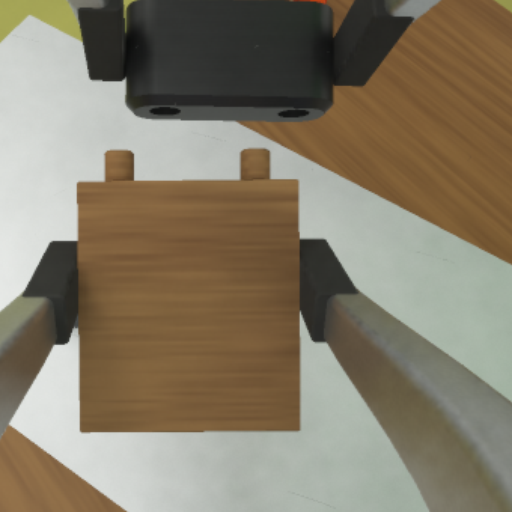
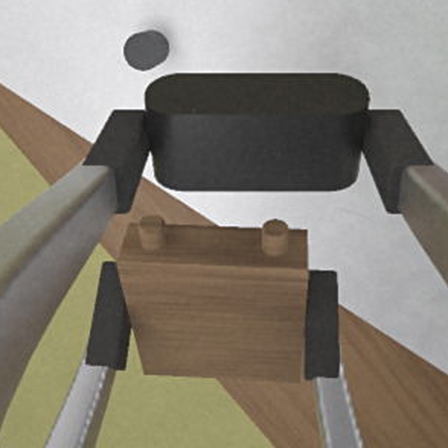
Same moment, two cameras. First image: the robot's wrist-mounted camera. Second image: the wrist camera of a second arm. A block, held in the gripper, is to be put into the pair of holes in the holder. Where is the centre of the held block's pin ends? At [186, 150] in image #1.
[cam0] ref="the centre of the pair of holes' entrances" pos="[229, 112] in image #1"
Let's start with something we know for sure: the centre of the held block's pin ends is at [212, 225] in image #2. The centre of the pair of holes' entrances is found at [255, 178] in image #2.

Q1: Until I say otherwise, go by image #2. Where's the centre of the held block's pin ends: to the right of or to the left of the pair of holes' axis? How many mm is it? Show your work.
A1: Tip at [212, 225], pair of holes at [255, 178]
Gap along the axis ≈ 11.7 mm
Pushed straight in, it lands at [211, 194]
Its miss has a component of 44.9 px left
Scale that way ≈ 3.73 px/mm
Offset = 44.9 / 3.73 = 12.0 mm
=> left, 12.0 mm
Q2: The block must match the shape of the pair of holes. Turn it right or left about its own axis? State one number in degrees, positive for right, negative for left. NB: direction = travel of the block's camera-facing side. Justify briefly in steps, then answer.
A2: Across its tip, its midline runs from [138, 222] to [288, 228]
Matched to the pair of holes, that would run from [137, 226] to [288, 224]
So it's rolled about 4° left
=> 4
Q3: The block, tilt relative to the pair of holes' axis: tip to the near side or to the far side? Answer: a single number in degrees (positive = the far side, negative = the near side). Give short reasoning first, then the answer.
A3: Tip at [212, 225]
50 mm back along its center line: [221, 327]
If it were straight, that would be at [218, 331]
The difference has a component of 3.2 px to the far side
At about 2.69 px/mm, that's 3.2 / 2.69 = 1.2 mm
Its rear end leans asin(1.2 / 50) = 1° that way, so its tip points to the near side
=> -1
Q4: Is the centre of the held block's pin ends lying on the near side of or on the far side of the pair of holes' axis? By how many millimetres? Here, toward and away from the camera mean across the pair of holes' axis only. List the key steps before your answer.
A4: Image #2: tip at [212, 225], pair of holes at [255, 178]
Image #1: tip at [186, 150], pair of holes at [229, 112]
Let g be the gap along the axis, d the offset away from image #2's camera, and s the offset to the right in image #2
s ≈ -12.1 mm
In image #2 it looks 13.1 mm out along the axis: 0.74 g - 0.67 d - 0.03 s = 13.1
In image #1 it looks 9.2 mm out along the axis: 0.97 g + 0.25 d + 0.05 s = 9.2
Solving: g = 11.7 mm, d = -6.1 mm
=> near side, 6.1 mm
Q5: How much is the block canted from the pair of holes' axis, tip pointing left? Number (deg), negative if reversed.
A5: 1
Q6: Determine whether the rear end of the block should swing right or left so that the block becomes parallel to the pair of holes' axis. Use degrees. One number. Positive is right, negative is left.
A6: -1
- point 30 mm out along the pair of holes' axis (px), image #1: [229, 225]
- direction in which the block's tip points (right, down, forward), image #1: [-0.01, -1.00, -0.01]
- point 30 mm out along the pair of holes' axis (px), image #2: [255, 251]
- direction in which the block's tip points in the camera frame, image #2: [-0.02, -0.79, -0.61]
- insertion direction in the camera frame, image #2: [0.00, -0.81, -0.59]
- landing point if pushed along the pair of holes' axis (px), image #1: [187, 105]
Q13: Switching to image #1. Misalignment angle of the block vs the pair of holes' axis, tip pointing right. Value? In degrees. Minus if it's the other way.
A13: -1
